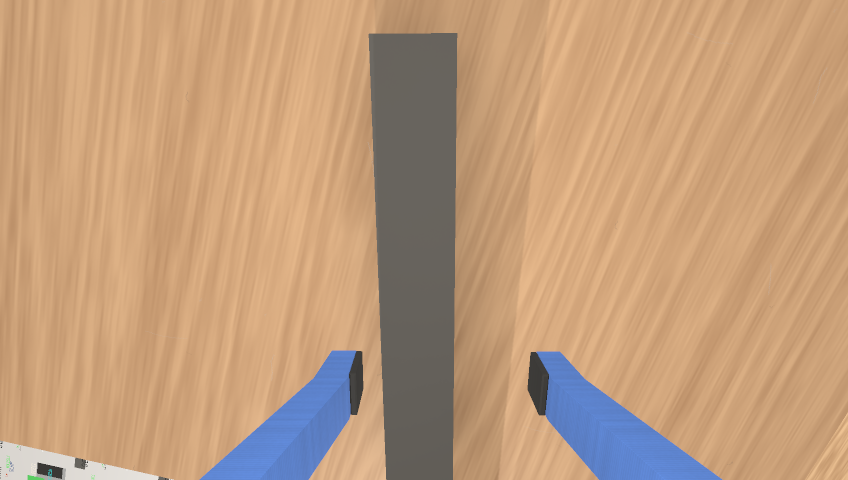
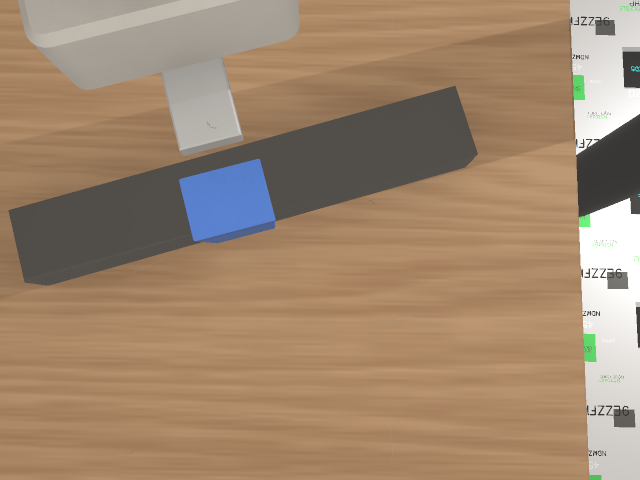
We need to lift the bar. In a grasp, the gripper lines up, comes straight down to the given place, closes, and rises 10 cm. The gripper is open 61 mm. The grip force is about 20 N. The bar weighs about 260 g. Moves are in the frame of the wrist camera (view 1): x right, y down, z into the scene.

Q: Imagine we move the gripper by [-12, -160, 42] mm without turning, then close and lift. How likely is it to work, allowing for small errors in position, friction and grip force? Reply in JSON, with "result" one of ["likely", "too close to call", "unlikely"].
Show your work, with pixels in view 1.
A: Open fingertips: [351, 5] and [478, 7]
Their height above the table: 14 mm
Way in: clear.
Between the pads: nothing. They close 7 mm to the side of it.
Answer: {"result": "unlikely"}

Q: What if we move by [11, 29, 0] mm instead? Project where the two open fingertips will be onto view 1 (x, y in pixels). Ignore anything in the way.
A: [394, 447] and [559, 448]

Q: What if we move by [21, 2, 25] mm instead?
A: [421, 354] and [561, 354]

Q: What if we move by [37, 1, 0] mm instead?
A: [463, 372] and [628, 373]

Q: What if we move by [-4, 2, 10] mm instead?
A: [356, 367] and [511, 368]

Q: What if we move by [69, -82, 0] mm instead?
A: [550, 146] and [714, 148]

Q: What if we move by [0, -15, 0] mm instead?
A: [363, 329] and [528, 330]
